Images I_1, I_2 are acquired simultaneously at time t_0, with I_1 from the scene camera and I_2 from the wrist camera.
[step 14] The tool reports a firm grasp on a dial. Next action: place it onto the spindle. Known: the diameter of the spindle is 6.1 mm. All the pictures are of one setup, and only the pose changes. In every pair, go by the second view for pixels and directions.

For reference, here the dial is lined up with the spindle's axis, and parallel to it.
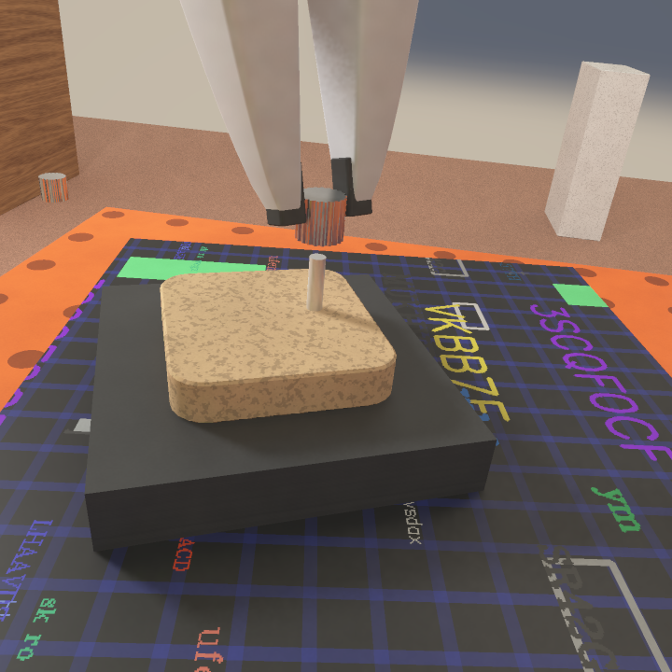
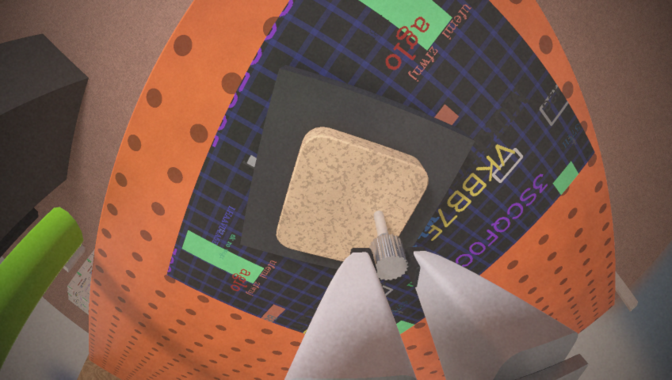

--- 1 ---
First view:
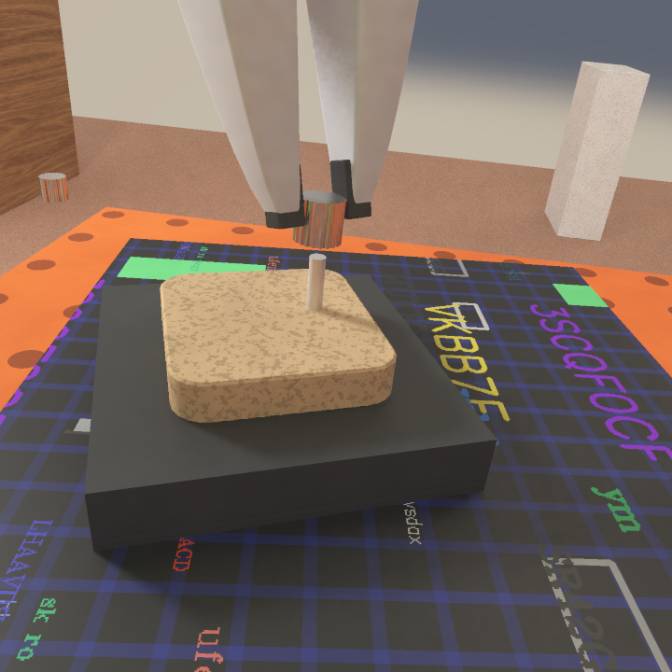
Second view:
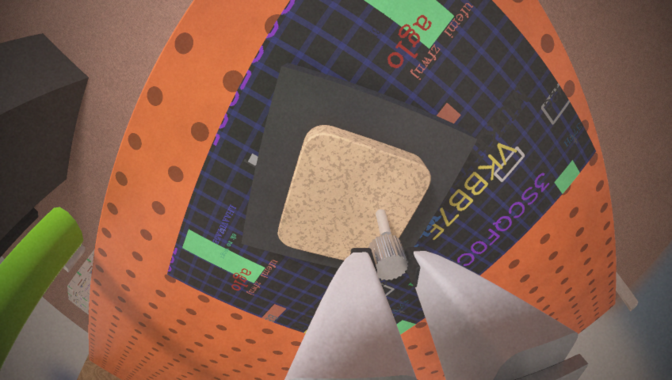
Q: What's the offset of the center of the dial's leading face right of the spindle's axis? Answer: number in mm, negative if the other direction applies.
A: -2.2
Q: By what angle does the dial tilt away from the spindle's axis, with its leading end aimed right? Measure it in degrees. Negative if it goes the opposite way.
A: -3
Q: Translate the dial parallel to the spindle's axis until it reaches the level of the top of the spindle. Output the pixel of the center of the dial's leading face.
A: (382, 238)
